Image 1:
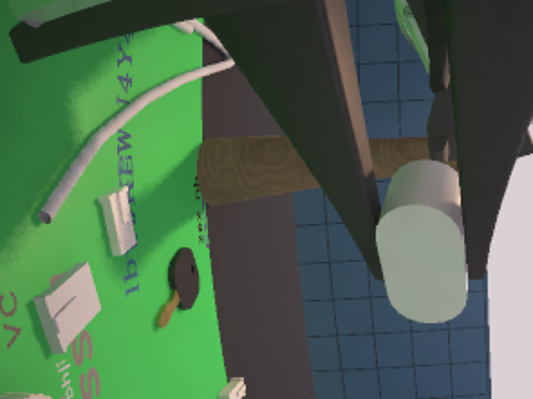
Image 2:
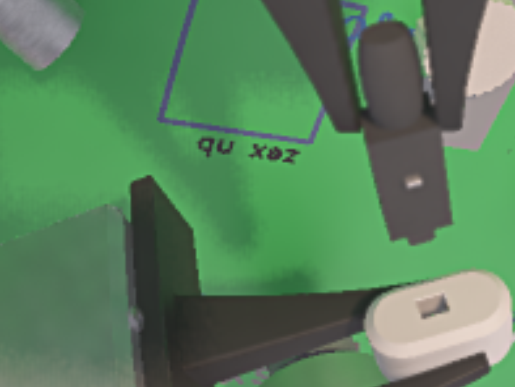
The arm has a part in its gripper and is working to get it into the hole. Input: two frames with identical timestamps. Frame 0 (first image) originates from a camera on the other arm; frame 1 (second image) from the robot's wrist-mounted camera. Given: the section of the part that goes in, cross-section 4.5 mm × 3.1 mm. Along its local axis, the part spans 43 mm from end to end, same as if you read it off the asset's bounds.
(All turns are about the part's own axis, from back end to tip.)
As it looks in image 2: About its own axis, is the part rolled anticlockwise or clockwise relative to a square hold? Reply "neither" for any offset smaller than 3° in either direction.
Anticlockwise
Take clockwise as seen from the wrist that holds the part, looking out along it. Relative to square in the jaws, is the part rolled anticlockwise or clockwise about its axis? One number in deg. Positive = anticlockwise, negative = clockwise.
18.1
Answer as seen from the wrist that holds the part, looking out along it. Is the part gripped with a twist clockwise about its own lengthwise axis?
No
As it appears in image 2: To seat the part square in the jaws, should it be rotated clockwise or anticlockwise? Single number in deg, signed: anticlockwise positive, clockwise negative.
-18.1
